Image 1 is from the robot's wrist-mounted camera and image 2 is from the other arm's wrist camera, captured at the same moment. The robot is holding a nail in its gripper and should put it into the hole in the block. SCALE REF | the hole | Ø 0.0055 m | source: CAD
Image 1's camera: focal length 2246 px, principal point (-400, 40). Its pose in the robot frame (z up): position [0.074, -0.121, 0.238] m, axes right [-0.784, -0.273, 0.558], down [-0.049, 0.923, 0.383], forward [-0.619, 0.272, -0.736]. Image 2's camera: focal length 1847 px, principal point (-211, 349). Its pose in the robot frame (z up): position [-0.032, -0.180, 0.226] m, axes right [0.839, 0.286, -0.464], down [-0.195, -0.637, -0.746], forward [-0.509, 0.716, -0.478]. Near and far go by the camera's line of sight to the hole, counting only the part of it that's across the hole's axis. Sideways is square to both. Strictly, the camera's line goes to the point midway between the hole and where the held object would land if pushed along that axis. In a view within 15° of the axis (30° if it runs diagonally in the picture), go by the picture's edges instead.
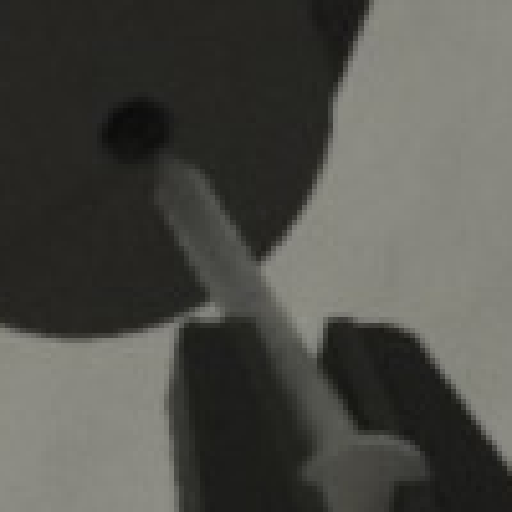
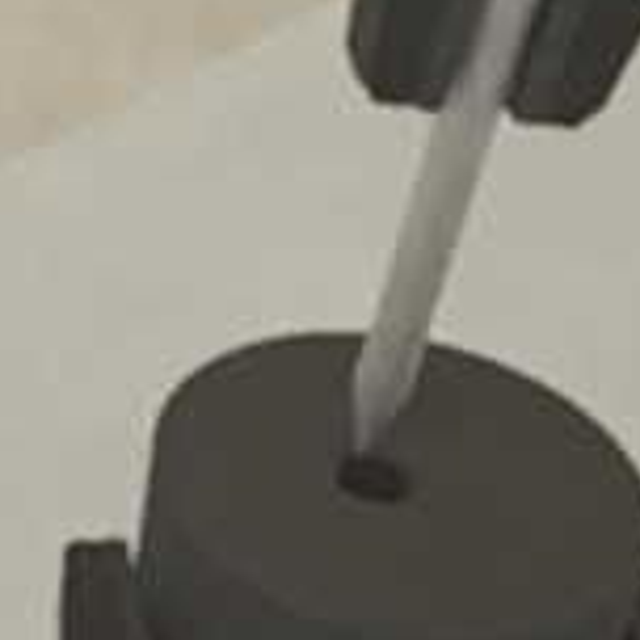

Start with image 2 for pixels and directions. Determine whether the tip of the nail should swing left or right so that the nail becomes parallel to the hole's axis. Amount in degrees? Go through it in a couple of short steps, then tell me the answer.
Tip at (361, 450)
30 mm back along its center line: (479, 77)
If it were straight, that would be at (446, 77)
The difference has a component of 31.8 px right
At about 16.84 px/mm, that's 31.8 / 16.84 = 1.9 mm
Its back end leans asin(1.9 / 30) = 4° that way, so its tip points left
Answer: Right, 4 deg
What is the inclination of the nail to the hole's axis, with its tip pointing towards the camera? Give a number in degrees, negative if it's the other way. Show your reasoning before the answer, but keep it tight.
Tip at (361, 450)
30 mm back along its center line: (479, 77)
If it were straight, that would be at (446, 77)
The difference has a component of 6.7 px away from the camera
At about 7.15 px/mm, that's 6.7 / 7.15 = 0.9 mm
Its back end leans asin(0.9 / 30) = 2° that way, so its tip points towards the camera
Answer: 2
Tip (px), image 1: (158, 152)
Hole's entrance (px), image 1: (137, 134)
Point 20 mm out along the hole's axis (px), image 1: (233, 262)
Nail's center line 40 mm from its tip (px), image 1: (336, 454)
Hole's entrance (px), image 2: (375, 475)
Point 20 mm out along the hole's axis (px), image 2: (431, 241)
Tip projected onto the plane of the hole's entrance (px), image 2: (357, 468)
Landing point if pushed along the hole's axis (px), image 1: (150, 142)
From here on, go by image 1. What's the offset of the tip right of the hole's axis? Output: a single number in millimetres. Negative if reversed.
0.4
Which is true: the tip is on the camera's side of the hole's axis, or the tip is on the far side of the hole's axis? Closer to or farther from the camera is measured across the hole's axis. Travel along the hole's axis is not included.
Far side
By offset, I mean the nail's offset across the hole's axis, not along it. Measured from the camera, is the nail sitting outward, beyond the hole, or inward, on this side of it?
Outward
